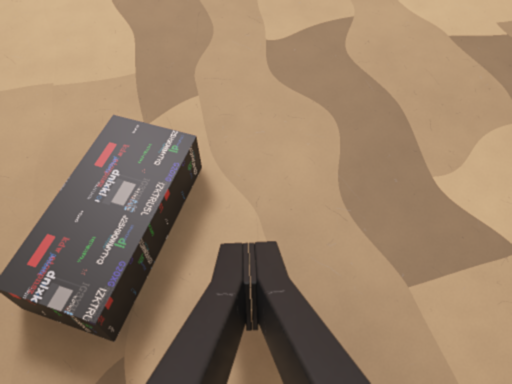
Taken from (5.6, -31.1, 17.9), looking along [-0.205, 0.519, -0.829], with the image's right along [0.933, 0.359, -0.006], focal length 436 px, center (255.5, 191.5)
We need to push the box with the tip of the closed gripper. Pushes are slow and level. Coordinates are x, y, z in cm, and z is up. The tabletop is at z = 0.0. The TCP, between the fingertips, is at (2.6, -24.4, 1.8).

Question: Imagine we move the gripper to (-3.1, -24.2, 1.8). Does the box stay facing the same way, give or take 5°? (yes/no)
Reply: yes

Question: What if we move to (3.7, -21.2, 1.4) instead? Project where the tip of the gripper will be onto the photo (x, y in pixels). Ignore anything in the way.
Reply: (299, 215)

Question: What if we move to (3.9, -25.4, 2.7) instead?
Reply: (271, 288)

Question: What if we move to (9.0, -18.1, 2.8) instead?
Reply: (441, 176)

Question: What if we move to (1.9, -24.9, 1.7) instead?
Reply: (227, 269)
